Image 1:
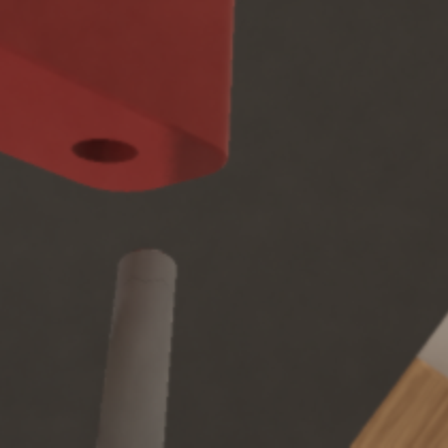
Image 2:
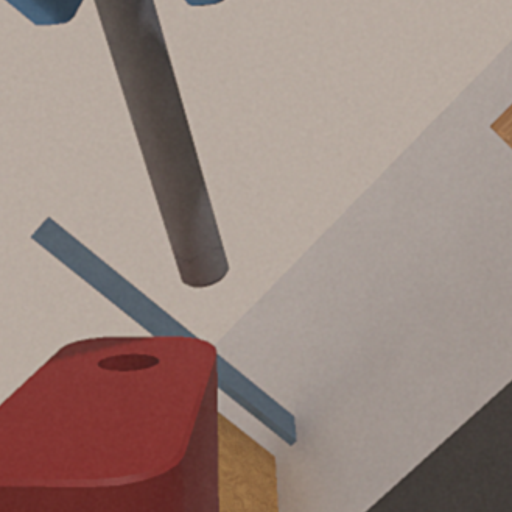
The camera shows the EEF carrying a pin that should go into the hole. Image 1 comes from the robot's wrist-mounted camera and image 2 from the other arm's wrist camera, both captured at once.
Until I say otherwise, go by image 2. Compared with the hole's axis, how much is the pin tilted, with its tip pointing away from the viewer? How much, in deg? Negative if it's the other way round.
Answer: 14
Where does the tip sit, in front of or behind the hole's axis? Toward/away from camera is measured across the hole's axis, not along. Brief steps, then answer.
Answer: Image 2: tip at [206, 278], hole at [128, 362]
Image 1: tip at [147, 261], hole at [105, 151]
Let g be the gap along the axis, d the offset away from image 2's camera, and s the offset to the right in image 2
s ≈ 6.8 mm
In image 2 it looks 7.3 mm out along the axis: 0.96 g + 0.27 d - 0.02 s = 7.3
In image 1 it looks 4.3 mm across the axis (right is positive): 0.81 d - 0.59 s = 4.3
Solving: g = 4.9 mm, d = 10.3 mm
Answer: Behind
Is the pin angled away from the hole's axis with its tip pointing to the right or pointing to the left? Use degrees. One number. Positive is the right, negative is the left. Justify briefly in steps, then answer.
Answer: Tip at [206, 278]
20 mm back along its center line: [143, 67]
If it were straight, that would be at [203, 58]
The difference has a component of 60.6 px to the left
At about 11.66 px/mm, that's 60.6 / 11.66 = 5.2 mm
Its tail end leans asin(5.2 / 20) = 15° that way, so its tip points to the right
Answer: 15
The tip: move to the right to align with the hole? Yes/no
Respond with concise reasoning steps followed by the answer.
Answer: Tip at [206, 278], hole at [128, 362]
Gap along the axis ≈ 4.8 mm
Pushed straight in, it lands at [207, 328]
Its miss has a component of 79.1 px to the right
Scale that way ≈ 11.59 px/mm
Offset = 79.1 / 11.59 = 6.8 mm
Answer: No
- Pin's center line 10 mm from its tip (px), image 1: [136, 376]
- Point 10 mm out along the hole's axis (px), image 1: [90, 289]
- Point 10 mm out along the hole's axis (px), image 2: [125, 237]
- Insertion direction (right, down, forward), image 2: [0.00, 0.99, 0.14]
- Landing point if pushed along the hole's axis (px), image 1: [152, 204]
